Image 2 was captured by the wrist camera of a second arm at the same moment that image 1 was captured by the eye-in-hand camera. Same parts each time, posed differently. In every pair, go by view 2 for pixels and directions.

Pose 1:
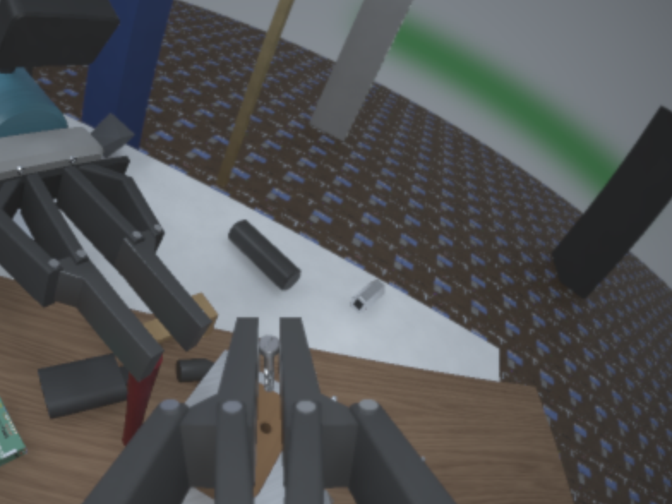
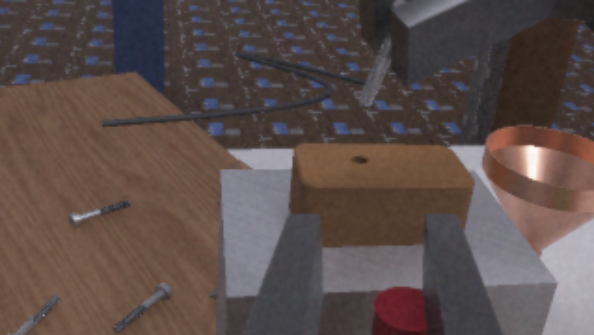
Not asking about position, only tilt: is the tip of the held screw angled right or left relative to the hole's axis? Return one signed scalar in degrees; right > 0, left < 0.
-14
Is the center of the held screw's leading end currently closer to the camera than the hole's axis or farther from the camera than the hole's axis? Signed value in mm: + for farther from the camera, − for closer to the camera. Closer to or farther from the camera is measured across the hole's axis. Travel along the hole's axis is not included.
-9.1
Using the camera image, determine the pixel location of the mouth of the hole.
(359, 158)
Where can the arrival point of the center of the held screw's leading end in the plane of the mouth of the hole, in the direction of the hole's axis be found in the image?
(356, 171)
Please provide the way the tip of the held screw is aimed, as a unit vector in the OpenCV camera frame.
[-0.34, 0.71, 0.61]

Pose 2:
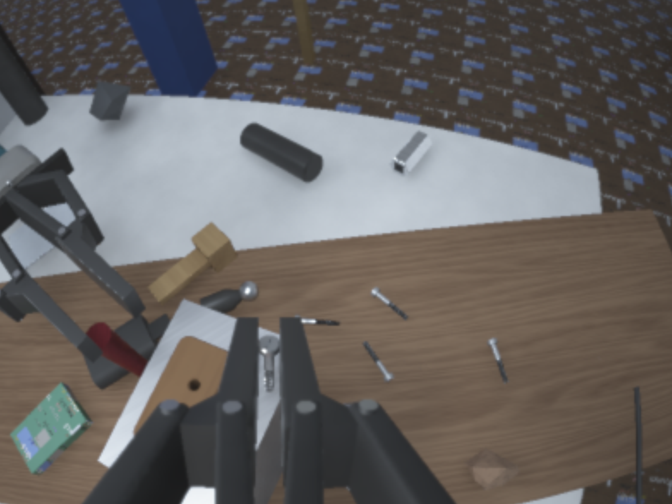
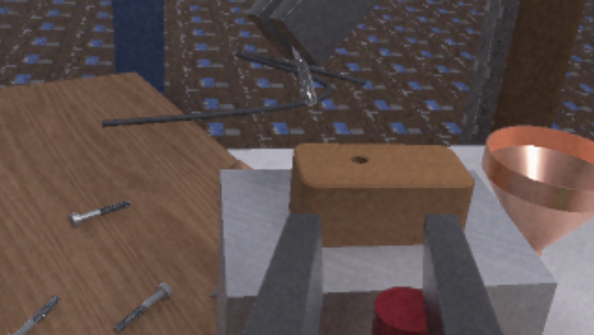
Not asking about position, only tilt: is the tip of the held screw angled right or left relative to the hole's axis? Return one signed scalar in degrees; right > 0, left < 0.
18
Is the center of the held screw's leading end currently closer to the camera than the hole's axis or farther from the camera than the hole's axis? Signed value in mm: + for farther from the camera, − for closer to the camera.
29.5
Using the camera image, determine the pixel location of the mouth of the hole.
(359, 158)
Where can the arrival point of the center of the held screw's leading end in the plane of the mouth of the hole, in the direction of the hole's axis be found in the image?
(310, 115)
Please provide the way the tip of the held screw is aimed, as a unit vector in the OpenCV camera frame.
[0.19, 0.87, 0.45]

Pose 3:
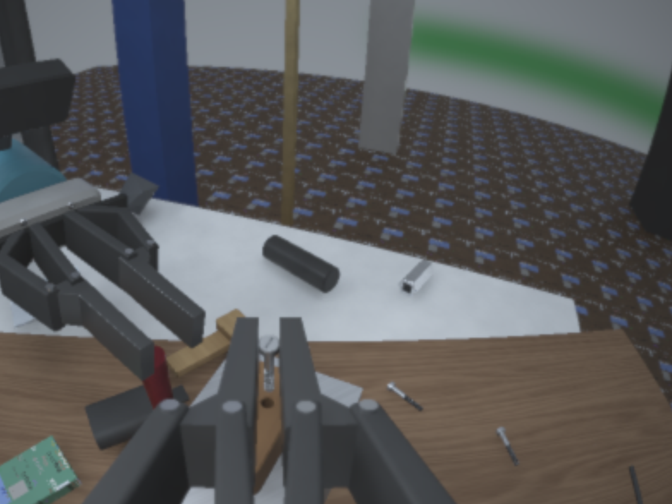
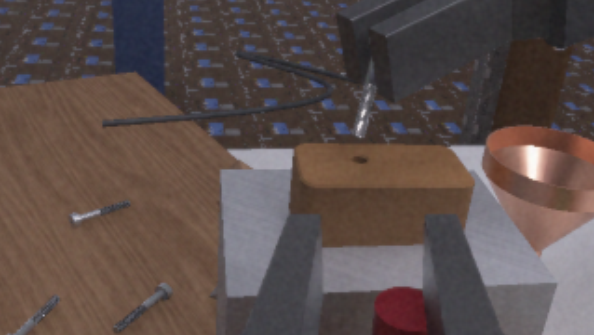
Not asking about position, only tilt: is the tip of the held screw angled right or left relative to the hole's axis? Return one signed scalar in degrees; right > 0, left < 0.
-6
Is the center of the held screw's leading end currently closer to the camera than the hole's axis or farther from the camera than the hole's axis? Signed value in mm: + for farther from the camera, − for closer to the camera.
-0.4
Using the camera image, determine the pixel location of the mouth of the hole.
(359, 158)
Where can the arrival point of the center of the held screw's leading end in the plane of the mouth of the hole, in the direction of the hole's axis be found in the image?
(355, 158)
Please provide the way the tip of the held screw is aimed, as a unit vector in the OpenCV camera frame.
[-0.23, 0.91, 0.35]

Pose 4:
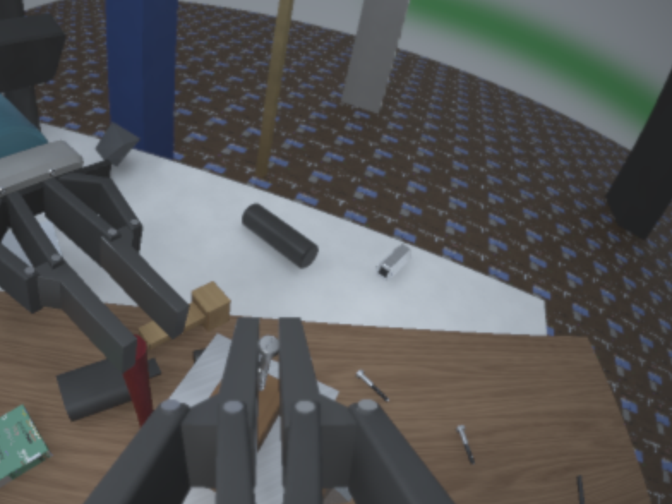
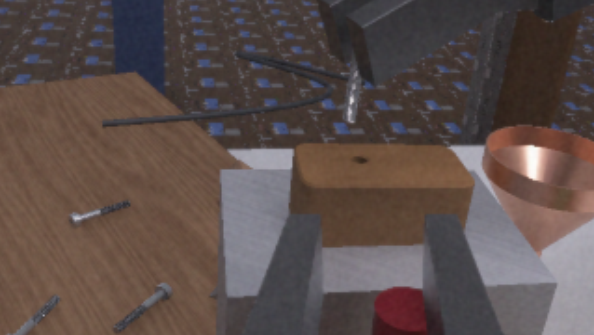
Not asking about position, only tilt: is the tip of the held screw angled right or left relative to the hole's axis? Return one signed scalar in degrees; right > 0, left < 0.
-1
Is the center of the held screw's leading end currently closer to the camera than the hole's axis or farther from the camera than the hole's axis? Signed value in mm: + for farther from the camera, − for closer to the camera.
0.2
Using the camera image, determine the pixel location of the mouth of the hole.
(359, 158)
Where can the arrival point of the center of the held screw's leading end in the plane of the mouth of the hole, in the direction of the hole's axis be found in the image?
(344, 156)
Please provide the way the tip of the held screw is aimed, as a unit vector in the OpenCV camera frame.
[-0.15, 0.90, 0.42]

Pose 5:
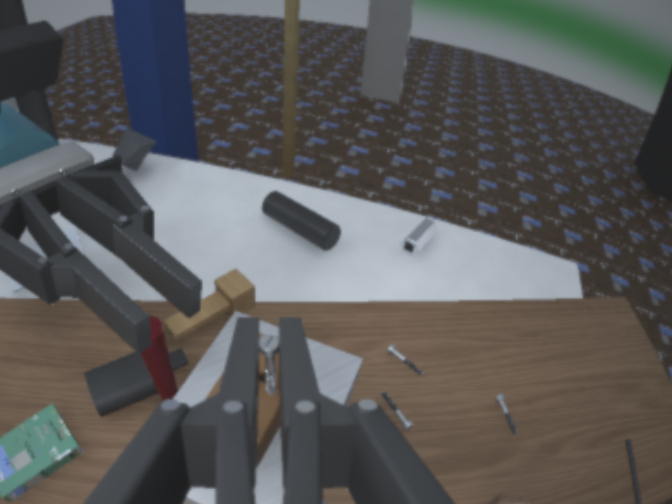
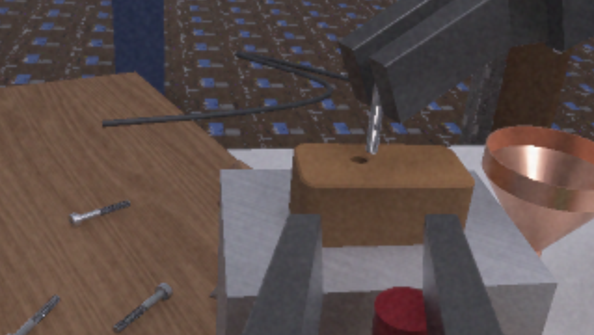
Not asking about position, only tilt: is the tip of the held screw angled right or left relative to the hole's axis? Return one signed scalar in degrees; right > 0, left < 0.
0
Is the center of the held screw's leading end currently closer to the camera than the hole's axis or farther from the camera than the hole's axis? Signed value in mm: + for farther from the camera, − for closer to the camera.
6.2
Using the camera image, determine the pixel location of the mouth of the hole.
(359, 158)
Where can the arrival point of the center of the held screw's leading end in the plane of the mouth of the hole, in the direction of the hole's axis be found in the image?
(371, 151)
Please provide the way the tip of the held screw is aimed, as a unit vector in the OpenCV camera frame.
[-0.12, 0.87, 0.48]

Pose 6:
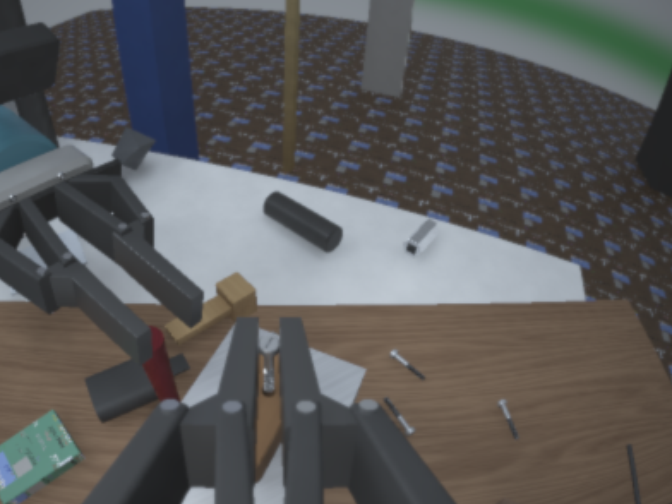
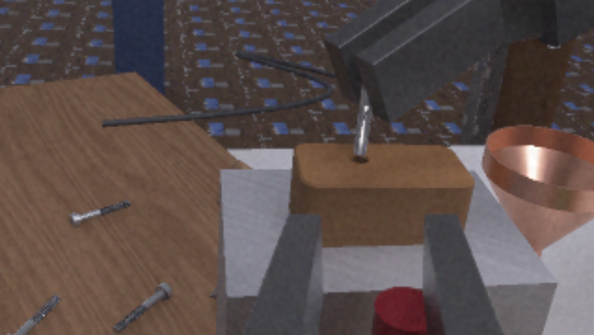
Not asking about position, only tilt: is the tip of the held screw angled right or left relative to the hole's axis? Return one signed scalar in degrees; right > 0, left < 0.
0
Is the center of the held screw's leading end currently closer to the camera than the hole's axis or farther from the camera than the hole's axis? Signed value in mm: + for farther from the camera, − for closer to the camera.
0.0
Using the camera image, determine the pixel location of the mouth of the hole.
(359, 158)
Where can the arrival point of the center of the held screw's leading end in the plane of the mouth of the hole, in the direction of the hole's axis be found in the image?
(359, 158)
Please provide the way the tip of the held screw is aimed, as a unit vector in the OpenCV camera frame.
[-0.12, 0.89, 0.44]
